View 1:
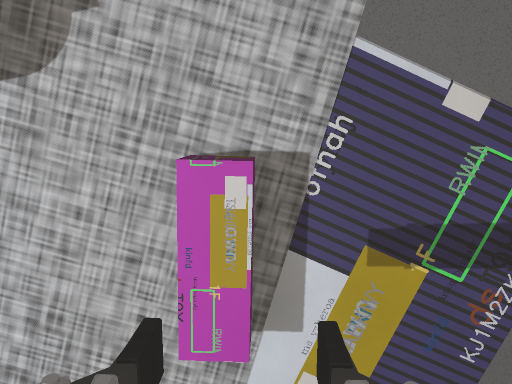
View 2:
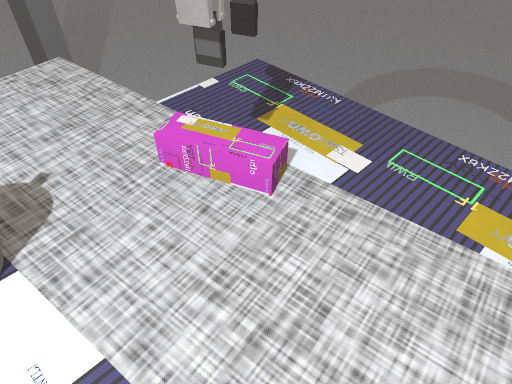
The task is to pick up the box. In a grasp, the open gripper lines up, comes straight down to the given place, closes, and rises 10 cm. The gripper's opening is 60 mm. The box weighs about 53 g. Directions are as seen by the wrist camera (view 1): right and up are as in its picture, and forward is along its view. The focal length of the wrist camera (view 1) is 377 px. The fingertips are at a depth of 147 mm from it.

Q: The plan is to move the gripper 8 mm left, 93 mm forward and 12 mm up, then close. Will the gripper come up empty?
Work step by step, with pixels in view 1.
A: Open fingertips: [187, 267] and [281, 268]
Their height above the table: 24 mm
Way in: a finger hits the box at [177, 256].
Answer: Yes

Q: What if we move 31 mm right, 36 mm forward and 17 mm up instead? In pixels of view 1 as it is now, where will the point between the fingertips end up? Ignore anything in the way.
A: [306, 282]

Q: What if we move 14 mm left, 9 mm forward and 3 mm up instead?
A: [207, 330]

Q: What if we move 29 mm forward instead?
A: [242, 321]
